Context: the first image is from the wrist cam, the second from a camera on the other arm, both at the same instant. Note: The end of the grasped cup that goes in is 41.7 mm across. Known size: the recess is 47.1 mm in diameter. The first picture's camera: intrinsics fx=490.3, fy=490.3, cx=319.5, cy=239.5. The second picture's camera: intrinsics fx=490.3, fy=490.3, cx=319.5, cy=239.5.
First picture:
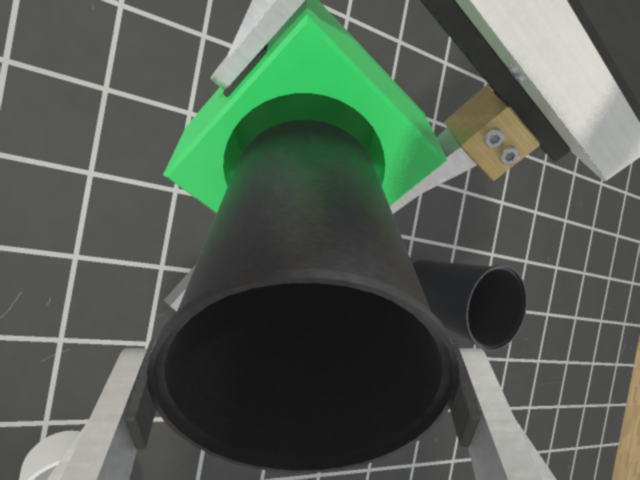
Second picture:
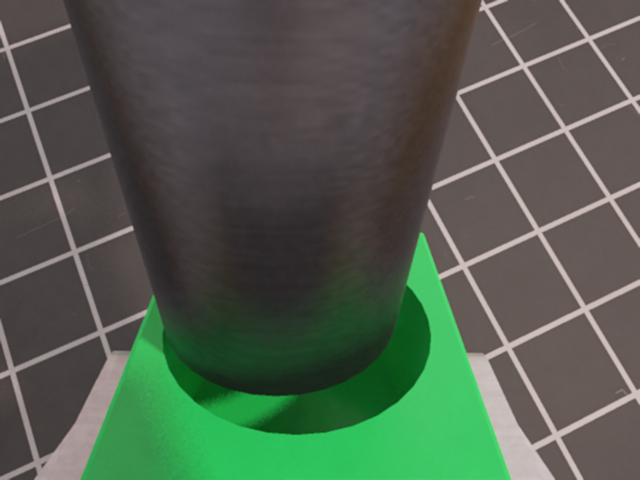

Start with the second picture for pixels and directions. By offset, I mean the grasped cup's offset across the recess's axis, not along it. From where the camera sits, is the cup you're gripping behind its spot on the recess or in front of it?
Behind
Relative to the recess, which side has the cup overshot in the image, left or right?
Left
